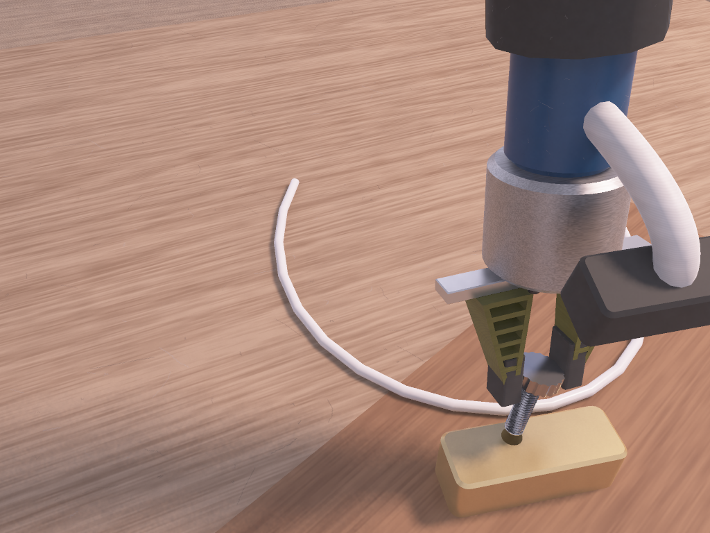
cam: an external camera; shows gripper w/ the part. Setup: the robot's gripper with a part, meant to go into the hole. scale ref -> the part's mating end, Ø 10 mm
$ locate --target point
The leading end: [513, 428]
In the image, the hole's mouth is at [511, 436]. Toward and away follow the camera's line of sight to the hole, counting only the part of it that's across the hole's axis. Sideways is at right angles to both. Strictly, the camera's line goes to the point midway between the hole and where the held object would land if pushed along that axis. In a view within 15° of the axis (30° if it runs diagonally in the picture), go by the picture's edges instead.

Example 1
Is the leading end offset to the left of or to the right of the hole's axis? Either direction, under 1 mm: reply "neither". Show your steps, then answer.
Leading end at [513, 428], hole at [511, 436]
Gap along the axis ≈ 6.0 mm
Pushed straight in, it lands at [511, 435]
Its miss has a component of 0.6 px to the left
Scale that way ≈ 2.02 px/mm
Offset = 0.6 / 2.02 = 0.3 mm
Final answer: neither

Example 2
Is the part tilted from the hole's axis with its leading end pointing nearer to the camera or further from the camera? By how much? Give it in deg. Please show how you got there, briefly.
Leading end at [513, 428]
30 mm back along its center line: [532, 385]
If it were straight, that would be at [524, 391]
The difference has a component of 8.6 px further from the camera
At about 1.56 px/mm, that's 8.6 / 1.56 = 5.5 mm
Its top leans asin(5.5 / 30) = 11° that way, so its leading end points nearer to the camera
Final answer: 11° nearer

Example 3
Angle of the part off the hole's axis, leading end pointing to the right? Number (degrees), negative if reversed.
-5
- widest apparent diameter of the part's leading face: 20 px
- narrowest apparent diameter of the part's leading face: 12 px
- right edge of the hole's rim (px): [522, 440]
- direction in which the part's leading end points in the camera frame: [-0.18, 0.82, 0.54]
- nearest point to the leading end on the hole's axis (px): [513, 429]
